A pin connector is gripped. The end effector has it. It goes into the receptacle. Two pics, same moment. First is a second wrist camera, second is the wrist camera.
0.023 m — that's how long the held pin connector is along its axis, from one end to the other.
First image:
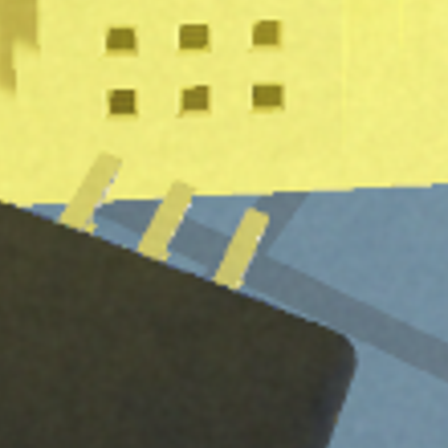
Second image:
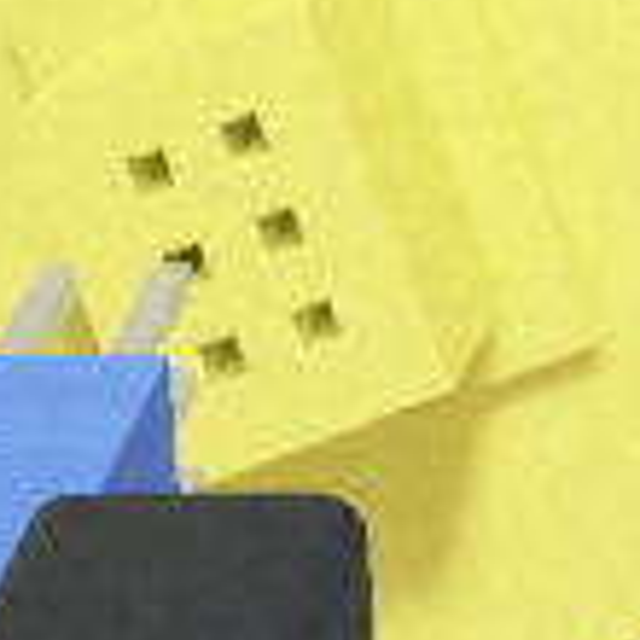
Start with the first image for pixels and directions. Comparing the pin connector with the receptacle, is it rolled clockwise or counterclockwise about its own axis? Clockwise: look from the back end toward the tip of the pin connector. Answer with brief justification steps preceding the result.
Across its tip, its midline runs from (83, 193) to (252, 258)
Matched to the receptacle, that would run from (78, 221) to (257, 230)
So it's rolled about 20° clockwise
Final answer: clockwise
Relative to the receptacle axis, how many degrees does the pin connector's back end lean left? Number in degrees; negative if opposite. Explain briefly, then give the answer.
Tip at (168, 225)
10 mm back along its center line: (70, 410)
If it were straight, that would be at (135, 430)
The difference has a component of 68.3 px left
At about 35.68 px/mm, that's 68.3 / 35.68 = 1.9 mm
Its back end leans asin(1.9 / 10) = 11° that way, so its tip points right
Final answer: 11
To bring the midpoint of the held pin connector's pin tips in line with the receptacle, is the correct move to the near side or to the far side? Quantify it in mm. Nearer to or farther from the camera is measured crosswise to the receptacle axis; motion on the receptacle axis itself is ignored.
0.0 mm
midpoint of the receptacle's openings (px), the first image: (193, 69)
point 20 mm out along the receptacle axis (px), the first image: (133, 443)
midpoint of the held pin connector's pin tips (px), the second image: (124, 380)
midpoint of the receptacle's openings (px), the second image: (231, 252)
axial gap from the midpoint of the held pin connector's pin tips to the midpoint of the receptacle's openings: 9.4 mm
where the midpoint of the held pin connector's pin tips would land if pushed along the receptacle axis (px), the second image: (232, 252)
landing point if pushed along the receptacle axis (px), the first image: (192, 70)
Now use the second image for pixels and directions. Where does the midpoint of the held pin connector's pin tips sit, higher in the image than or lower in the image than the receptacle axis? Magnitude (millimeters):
0.0 mm
